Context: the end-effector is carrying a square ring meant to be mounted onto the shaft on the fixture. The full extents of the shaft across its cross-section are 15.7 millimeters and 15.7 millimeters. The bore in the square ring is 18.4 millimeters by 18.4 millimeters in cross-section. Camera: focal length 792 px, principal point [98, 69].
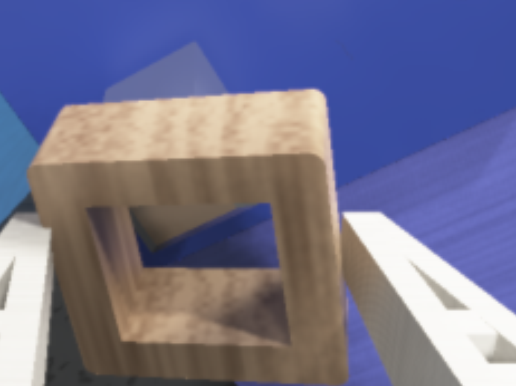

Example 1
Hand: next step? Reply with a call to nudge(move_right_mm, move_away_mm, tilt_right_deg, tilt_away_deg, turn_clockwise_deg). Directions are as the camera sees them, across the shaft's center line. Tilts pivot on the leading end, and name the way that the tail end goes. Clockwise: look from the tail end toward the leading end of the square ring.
nudge(-4.0, 2.4, 8, -5, -21)

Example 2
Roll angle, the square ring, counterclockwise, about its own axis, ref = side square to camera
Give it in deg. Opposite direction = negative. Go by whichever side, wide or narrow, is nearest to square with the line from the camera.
19

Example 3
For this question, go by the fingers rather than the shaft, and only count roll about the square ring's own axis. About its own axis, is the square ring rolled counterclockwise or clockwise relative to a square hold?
Counterclockwise
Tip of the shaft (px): [171, 192]
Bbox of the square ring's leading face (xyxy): [57, 87, 347, 304]
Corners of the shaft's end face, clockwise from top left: [107, 176], [188, 135], [236, 208], [156, 245]
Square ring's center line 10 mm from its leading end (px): [192, 264]
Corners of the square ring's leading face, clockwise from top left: [57, 105], [324, 87], [347, 304], [110, 300]
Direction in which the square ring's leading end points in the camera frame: [0.25, -0.47, 0.85]
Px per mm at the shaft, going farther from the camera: 6.9
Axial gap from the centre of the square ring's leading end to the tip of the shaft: 6.6 mm
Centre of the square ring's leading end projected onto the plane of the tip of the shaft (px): [204, 176]
